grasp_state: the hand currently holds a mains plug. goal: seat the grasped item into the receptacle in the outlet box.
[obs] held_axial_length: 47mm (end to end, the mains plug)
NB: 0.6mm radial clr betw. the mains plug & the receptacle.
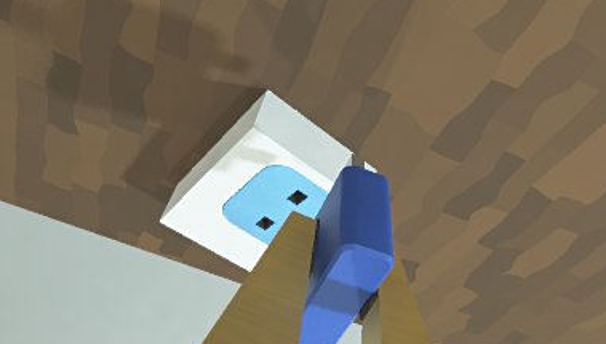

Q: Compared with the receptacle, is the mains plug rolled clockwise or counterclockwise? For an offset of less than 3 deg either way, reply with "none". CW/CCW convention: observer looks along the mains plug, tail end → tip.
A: Counterclockwise
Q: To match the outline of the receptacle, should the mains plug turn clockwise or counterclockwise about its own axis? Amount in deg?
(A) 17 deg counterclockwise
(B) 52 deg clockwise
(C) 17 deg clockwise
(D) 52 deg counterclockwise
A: C
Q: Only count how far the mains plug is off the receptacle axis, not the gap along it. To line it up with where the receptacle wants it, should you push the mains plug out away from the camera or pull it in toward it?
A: Push out
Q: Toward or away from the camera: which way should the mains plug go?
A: Away from the camera
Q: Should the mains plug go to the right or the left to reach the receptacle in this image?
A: The left
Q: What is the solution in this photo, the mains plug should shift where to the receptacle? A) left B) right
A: A
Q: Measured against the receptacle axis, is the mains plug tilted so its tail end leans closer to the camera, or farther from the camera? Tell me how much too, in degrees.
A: Closer, 7 deg
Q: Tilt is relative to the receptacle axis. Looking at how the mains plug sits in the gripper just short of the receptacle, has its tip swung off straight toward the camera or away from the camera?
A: Its tip has swung 7° away from the camera.
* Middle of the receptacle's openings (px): [280, 211]
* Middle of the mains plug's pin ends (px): [339, 188]
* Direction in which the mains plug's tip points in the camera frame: [-0.01, -0.66, 0.75]
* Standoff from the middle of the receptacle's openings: 18.6 mm
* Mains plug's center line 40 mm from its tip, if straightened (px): [318, 294]
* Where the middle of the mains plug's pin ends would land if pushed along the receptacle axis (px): [347, 149]
